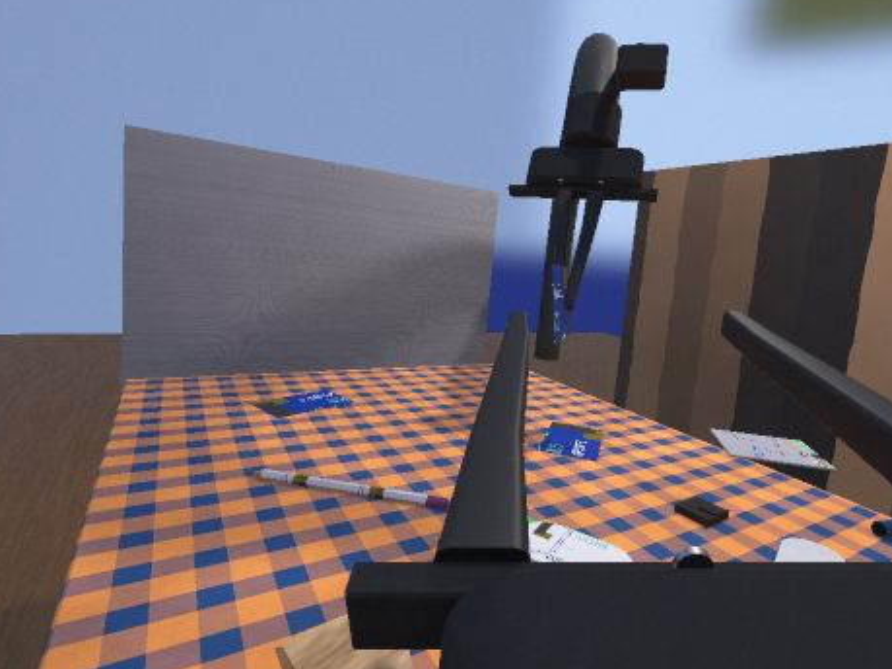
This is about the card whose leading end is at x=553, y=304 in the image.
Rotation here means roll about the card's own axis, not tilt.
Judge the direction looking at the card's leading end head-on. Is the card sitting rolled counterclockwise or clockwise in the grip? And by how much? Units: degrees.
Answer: Counterclockwise, 7.1°
